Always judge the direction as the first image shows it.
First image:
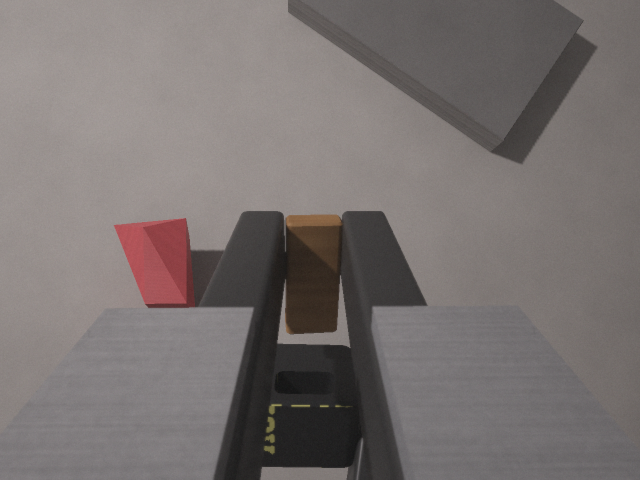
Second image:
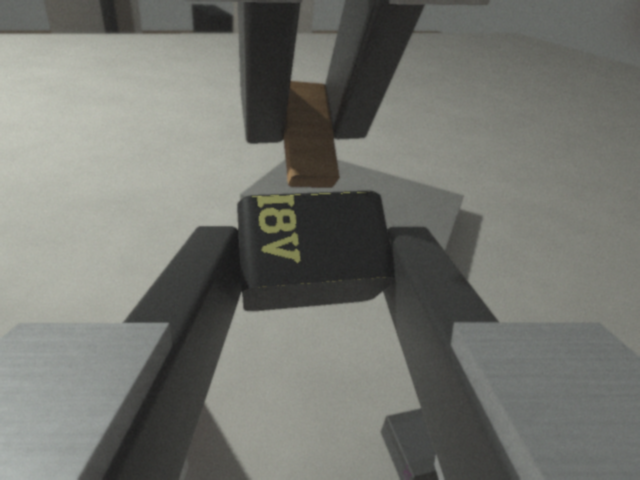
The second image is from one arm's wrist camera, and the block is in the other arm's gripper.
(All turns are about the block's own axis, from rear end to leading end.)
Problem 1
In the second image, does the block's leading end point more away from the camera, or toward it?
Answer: Toward
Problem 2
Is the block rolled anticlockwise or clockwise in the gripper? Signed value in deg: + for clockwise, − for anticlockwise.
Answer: -7
